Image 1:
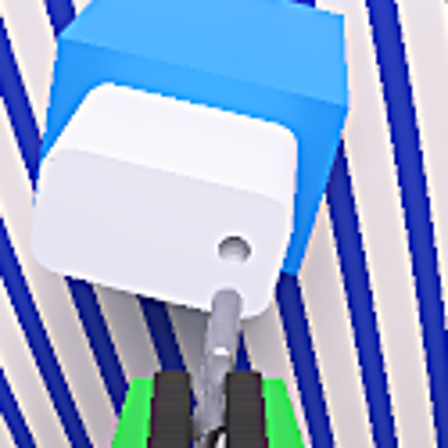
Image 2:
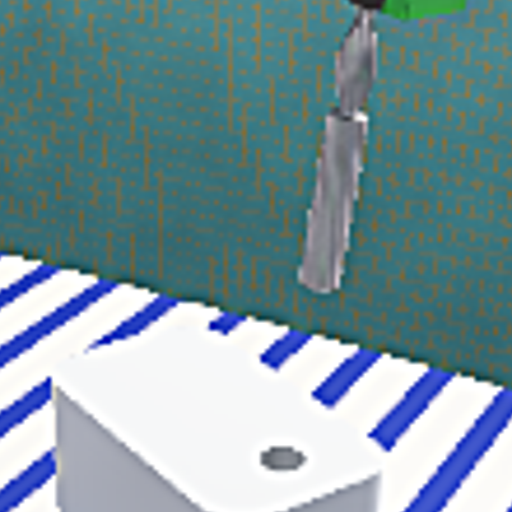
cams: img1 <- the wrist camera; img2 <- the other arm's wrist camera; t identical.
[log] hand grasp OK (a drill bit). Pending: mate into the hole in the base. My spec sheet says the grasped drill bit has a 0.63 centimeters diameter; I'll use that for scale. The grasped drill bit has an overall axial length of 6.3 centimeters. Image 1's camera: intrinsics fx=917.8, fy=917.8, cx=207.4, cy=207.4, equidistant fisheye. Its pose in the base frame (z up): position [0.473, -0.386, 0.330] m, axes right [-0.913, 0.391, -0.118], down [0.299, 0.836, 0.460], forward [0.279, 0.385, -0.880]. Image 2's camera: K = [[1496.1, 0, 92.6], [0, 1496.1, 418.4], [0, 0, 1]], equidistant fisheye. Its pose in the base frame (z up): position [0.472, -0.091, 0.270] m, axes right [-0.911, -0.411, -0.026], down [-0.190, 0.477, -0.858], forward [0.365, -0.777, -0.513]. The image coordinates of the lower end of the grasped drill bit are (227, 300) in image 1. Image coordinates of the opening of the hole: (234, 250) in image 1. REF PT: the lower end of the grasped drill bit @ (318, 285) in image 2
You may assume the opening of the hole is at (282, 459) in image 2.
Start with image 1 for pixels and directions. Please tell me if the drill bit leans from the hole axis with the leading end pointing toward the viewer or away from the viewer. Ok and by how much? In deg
9° away

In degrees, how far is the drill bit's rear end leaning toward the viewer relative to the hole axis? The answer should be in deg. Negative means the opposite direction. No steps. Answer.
9

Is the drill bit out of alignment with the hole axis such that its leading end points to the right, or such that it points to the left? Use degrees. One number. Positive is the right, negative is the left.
-1

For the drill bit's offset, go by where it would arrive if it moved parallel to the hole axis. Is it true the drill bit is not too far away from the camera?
Yes

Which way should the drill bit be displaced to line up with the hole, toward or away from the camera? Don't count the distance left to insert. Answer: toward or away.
away
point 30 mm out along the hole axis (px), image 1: (221, 320)
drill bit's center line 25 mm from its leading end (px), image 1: (219, 356)
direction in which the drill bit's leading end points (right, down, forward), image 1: [0.08, -0.33, 0.94]
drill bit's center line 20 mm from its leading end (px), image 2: (339, 164)
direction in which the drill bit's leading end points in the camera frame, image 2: [-0.11, 0.89, 0.45]
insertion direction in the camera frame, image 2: [0.03, 0.86, 0.51]
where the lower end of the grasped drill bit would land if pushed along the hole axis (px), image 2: (309, 449)
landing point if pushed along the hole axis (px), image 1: (239, 230)
